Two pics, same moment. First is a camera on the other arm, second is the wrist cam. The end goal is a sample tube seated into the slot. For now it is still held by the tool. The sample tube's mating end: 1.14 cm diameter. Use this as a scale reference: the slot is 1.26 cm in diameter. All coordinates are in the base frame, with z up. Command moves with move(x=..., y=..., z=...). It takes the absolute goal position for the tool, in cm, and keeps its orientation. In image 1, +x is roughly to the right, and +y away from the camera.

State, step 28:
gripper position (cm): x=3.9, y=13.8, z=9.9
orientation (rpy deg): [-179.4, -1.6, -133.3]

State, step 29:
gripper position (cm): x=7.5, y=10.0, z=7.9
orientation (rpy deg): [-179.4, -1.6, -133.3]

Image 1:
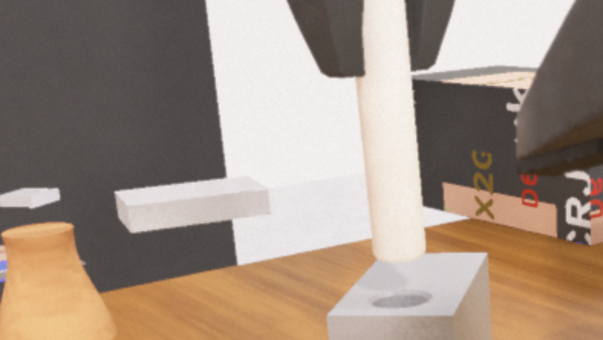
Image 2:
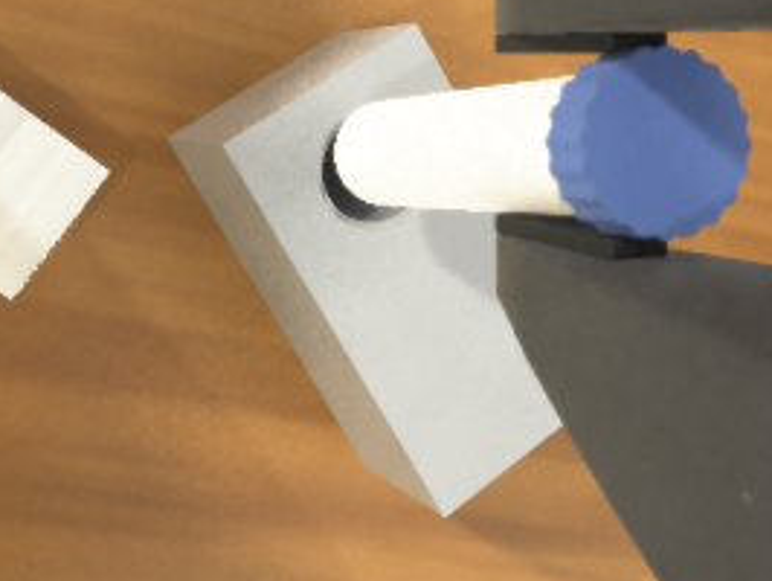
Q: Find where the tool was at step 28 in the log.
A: x=3.9, y=13.8, z=9.9

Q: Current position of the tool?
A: x=7.5, y=10.0, z=7.9

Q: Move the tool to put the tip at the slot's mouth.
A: move(x=7.4, y=10.4, z=6.8)
